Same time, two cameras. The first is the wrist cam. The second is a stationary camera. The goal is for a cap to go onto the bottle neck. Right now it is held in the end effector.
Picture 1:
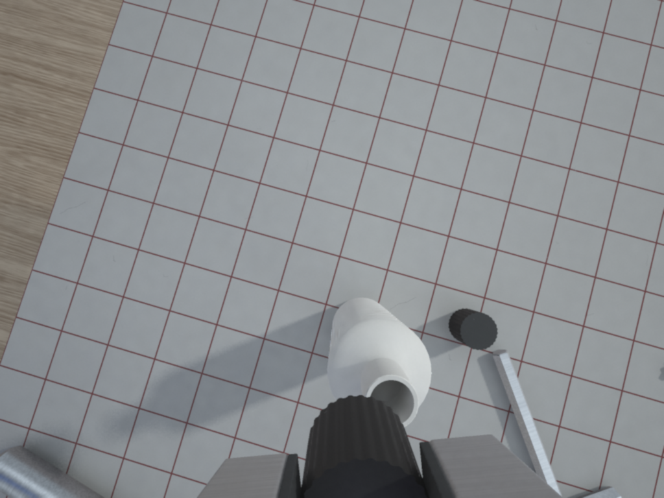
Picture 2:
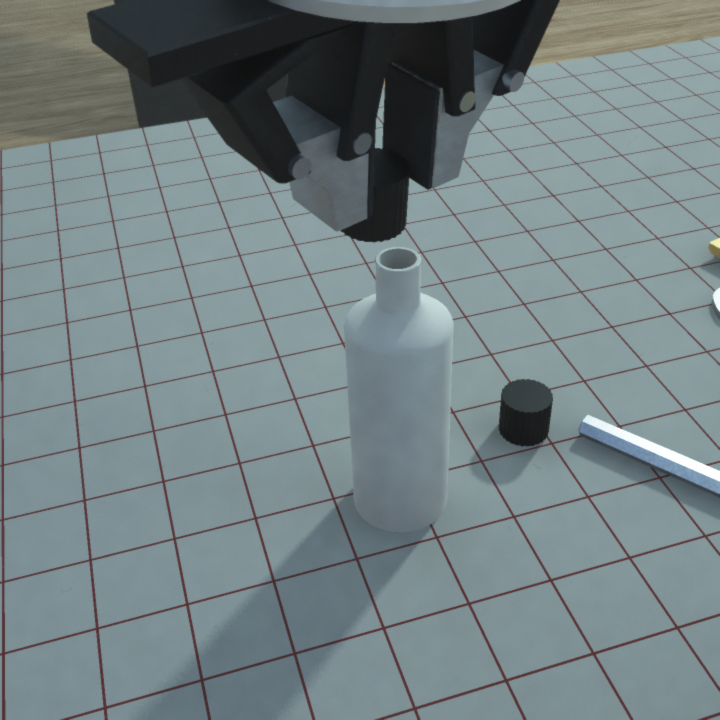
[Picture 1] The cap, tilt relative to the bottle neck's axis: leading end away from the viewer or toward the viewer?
Toward
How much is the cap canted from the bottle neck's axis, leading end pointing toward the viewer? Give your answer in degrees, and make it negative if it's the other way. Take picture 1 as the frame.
5.3
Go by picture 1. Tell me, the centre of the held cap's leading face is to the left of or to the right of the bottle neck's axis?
Left
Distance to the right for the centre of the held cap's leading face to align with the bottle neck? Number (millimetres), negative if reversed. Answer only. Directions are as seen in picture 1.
8.1
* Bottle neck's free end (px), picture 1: [391, 402]
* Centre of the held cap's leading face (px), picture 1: [357, 443]
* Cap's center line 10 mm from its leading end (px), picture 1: [362, 491]
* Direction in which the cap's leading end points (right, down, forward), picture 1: [0.01, -0.04, 1.00]
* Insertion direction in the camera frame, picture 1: [0.02, 0.06, 1.00]
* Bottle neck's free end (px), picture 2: [397, 258]
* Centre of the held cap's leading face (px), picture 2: [371, 221]
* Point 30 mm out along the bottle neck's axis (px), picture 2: [396, 148]
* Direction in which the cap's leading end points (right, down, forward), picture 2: [-0.02, 0.73, 0.69]
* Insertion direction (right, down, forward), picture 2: [0.03, 0.78, 0.63]
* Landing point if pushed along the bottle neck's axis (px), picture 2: [372, 270]
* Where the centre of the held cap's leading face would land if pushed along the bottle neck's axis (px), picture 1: [353, 406]
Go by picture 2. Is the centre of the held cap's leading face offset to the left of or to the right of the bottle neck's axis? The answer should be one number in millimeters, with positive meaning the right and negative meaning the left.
-6.3
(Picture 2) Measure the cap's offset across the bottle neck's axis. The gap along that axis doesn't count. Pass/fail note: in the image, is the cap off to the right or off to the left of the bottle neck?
Off to the left
